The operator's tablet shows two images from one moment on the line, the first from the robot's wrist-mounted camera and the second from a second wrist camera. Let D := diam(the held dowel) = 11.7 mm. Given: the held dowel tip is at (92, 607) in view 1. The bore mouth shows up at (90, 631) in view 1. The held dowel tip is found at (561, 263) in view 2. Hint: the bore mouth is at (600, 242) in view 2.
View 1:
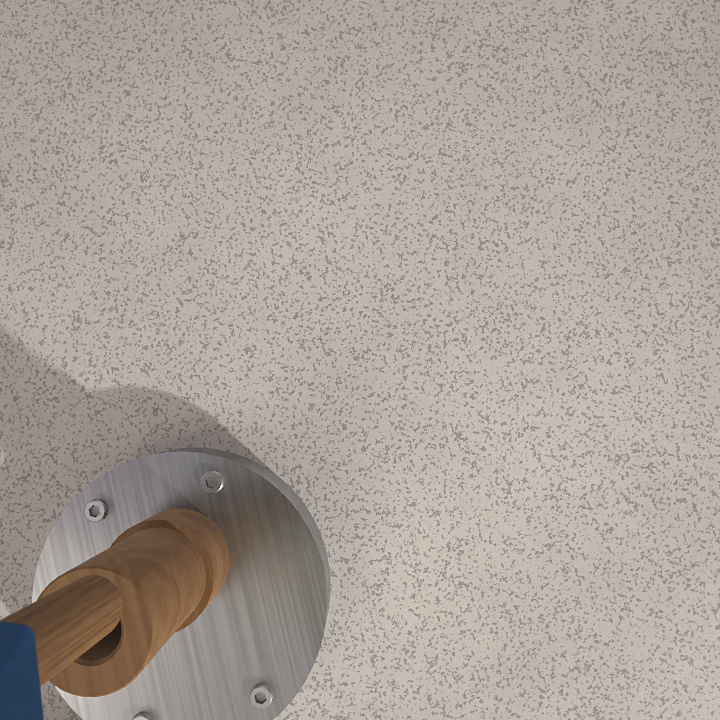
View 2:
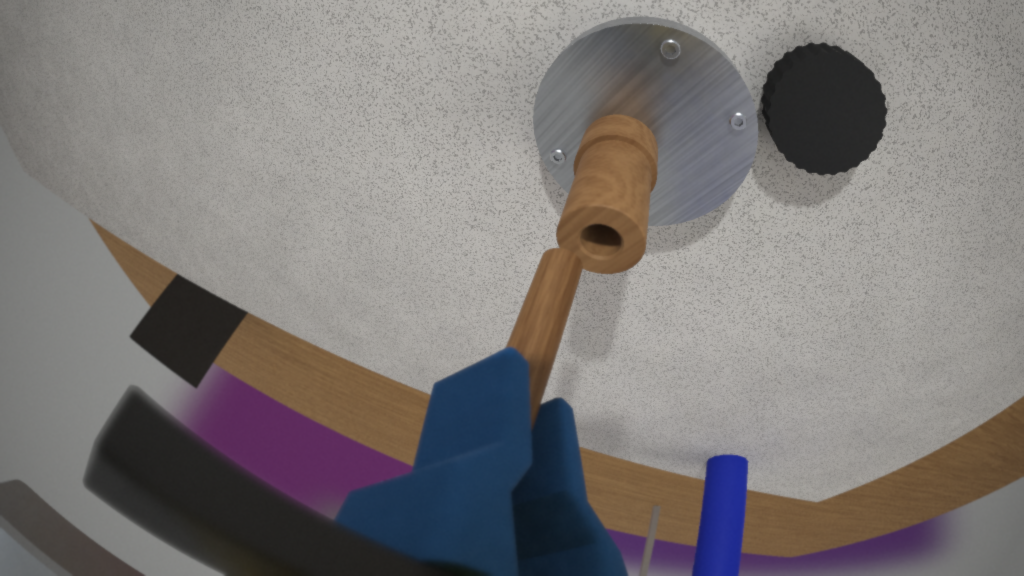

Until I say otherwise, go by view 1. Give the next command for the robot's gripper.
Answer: Tilt the held dowel's tail end 2° toward the bottom of the picture, pivoting on its tip. Shift the held dowel 4 mm to the left and 8 mm toward the bottom of the picture. Then push it straight in.
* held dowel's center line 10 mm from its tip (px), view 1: (65, 624)
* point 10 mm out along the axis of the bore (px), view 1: (66, 652)
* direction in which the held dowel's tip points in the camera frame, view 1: [0.03, 0.10, 0.99]
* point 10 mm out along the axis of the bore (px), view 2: (594, 266)
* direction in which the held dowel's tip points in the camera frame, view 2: [0.32, -0.74, 0.59]
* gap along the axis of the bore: 10 mm
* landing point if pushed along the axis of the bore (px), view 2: (568, 241)
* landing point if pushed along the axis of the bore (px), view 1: (113, 591)
